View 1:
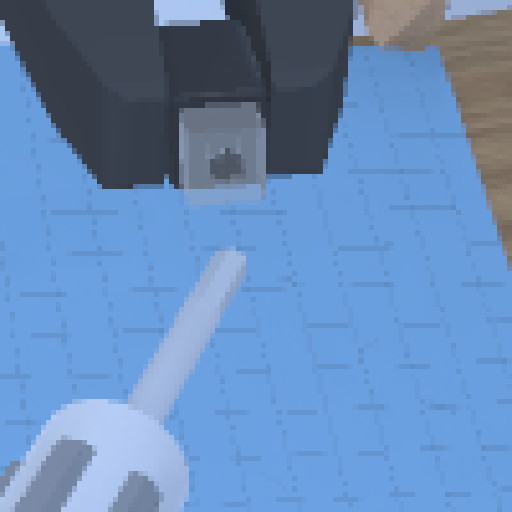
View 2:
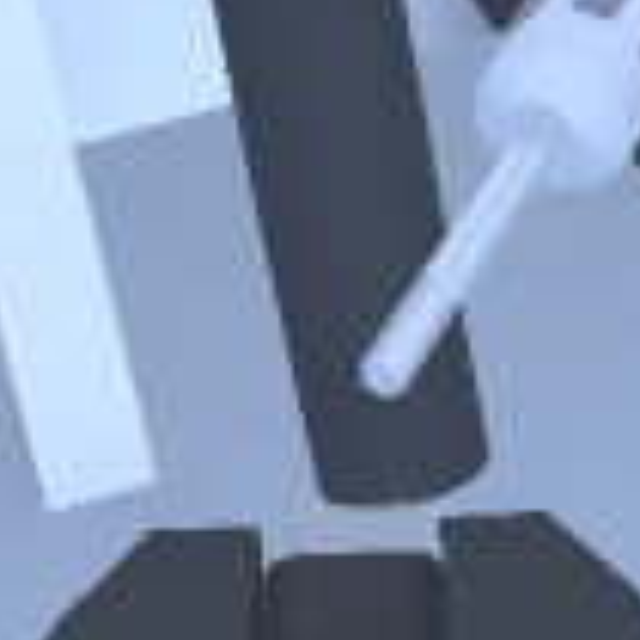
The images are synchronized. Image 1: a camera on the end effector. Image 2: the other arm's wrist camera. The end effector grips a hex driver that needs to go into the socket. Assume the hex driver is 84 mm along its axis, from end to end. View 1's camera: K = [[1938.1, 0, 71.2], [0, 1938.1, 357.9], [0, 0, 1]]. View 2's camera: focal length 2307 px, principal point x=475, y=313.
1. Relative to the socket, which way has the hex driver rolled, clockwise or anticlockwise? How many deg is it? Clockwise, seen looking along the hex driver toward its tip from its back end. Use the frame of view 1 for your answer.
Hard to tell from this view: probably between 22° clockwise and 13° anticlockwise. A closer look or another angle would help.

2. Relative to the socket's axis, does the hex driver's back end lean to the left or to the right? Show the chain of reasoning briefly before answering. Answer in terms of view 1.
Tip at x=231, y=261
30 mm back along its center line: x=135, y=428
If it were straight, that would be at x=282, y=440
The difference has a component of 137.8 px to the left
At about 10.91 px/mm, that's 137.8 / 10.91 = 12.6 mm
Its back end leans asin(12.6 / 30) = 25° that way, so its tip points to the right
So: left

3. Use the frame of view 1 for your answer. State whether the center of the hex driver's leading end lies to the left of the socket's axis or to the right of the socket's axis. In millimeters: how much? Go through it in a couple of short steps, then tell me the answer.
Tip at x=231, y=261, socket at x=226, y=167
Gap along the axis ≈ 18.5 mm
Pushed straight in, it lands at x=205, y=171
Its miss has a component of 21.3 px to the left
Scale that way ≈ 9.02 px/mm
Offset = 21.3 / 9.02 = 2.4 mm
So: left, 2.4 mm

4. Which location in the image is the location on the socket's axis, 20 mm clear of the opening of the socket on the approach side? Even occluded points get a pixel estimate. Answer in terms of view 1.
x=256, y=265

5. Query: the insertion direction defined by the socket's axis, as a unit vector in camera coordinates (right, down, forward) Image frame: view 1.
[-0.09, -0.59, 0.81]

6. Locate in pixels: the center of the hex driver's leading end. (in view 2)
x=380, y=380

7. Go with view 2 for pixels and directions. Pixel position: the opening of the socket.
x=353, y=554

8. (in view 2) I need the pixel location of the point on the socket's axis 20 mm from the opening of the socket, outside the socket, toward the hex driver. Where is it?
x=349, y=365

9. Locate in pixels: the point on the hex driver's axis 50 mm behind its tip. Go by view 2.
x=607, y=36

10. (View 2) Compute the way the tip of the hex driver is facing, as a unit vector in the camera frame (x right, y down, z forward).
[-0.38, 0.60, -0.70]

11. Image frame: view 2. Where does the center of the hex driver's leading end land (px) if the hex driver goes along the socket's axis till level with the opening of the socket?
x=387, y=555
